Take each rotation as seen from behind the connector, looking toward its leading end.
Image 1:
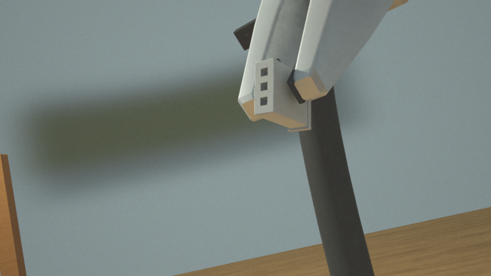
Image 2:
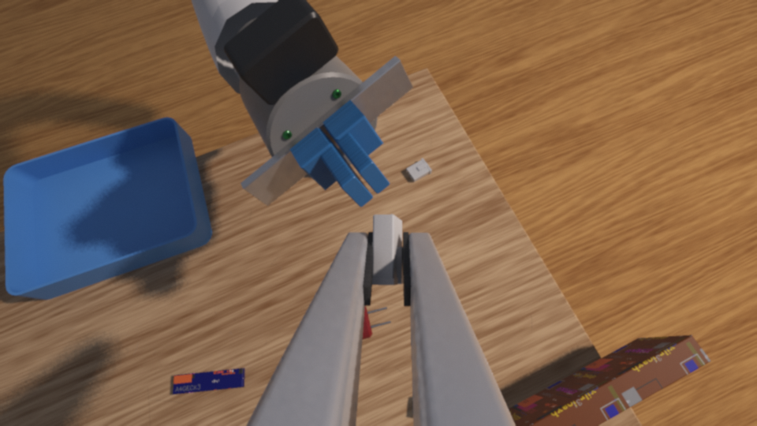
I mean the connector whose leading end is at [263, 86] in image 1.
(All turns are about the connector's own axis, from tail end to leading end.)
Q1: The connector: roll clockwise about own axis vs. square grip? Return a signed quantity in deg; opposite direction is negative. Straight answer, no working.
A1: -10.7
